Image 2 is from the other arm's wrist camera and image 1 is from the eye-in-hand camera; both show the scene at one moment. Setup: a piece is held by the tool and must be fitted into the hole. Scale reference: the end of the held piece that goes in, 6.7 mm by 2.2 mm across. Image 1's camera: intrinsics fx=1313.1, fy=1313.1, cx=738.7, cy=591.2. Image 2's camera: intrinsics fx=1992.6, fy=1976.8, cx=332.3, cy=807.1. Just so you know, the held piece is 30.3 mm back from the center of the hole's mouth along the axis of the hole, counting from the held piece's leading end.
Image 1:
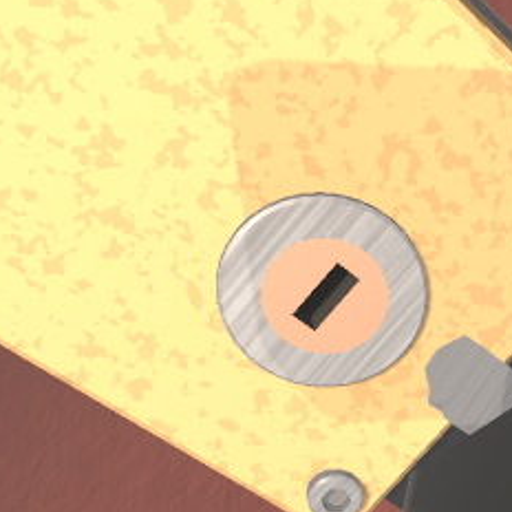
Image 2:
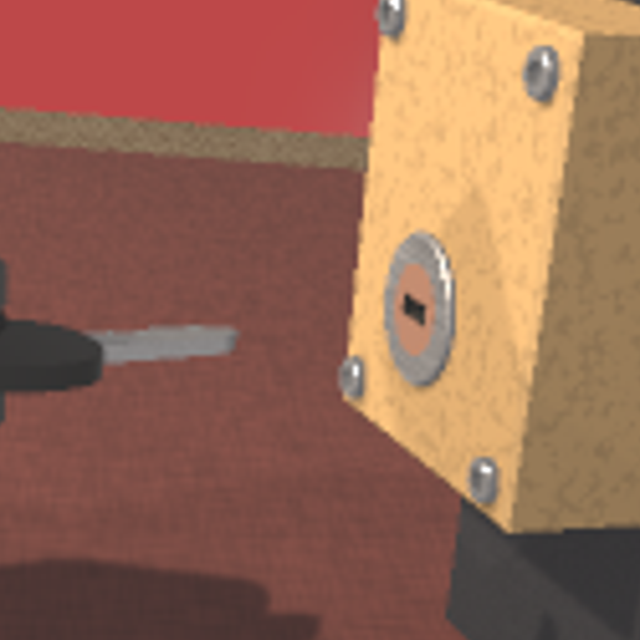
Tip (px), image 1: (441, 365)

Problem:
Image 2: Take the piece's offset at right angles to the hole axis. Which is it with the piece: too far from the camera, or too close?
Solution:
Too close to the camera, 8.6 mm.

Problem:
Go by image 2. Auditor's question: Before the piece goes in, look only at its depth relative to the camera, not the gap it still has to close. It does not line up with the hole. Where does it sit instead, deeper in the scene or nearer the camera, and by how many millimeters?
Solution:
Nearer the camera, 8.6 mm
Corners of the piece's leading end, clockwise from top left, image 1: (437, 348), (458, 362), (445, 382), (424, 368)
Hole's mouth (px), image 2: (414, 309)
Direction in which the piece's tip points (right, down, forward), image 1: [-0.49, -0.39, 0.78]
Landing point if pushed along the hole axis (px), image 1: (387, 235)
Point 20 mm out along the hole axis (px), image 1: (351, 384)
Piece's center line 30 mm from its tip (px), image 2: (25, 353)

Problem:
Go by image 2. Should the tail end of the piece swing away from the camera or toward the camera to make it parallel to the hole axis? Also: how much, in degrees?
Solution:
Away, 12.7°

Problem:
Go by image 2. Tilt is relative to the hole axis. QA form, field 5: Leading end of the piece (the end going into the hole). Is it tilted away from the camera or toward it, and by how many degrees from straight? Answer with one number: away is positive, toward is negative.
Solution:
12.7°
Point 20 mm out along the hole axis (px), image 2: (280, 311)
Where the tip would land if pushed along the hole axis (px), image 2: (442, 333)
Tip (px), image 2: (232, 337)
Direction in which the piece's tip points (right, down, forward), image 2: [0.81, -0.20, 0.56]

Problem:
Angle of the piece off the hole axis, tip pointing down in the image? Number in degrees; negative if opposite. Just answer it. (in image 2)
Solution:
-2.7

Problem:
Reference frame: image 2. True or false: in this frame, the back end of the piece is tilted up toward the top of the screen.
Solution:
False

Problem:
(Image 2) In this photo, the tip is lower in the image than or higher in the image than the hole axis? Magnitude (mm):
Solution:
Lower, 3.2 mm
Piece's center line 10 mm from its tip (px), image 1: (480, 398)
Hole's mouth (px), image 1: (325, 297)

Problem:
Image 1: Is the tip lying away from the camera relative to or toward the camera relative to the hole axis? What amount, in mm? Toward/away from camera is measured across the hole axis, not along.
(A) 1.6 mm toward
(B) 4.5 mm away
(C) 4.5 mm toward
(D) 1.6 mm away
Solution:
C

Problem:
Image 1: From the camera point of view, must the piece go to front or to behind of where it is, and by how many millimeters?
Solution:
To behind, 4.5 mm
